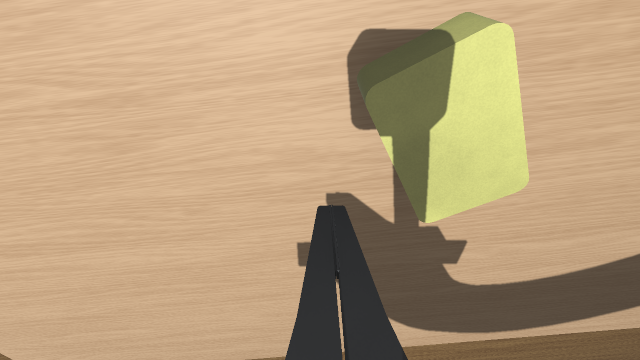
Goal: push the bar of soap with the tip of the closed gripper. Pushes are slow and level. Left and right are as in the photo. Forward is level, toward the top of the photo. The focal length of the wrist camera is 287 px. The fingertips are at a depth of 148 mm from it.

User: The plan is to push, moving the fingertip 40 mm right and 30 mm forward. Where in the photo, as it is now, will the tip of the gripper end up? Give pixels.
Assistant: (419, 158)

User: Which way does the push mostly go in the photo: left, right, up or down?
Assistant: right

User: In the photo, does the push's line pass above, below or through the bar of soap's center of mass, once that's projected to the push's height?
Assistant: Through it

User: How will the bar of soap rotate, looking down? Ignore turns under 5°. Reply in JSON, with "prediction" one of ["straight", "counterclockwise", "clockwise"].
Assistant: {"prediction": "straight"}

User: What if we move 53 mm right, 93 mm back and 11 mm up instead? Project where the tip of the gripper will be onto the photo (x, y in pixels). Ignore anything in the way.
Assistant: (405, 317)

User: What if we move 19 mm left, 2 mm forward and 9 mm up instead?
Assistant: (293, 217)
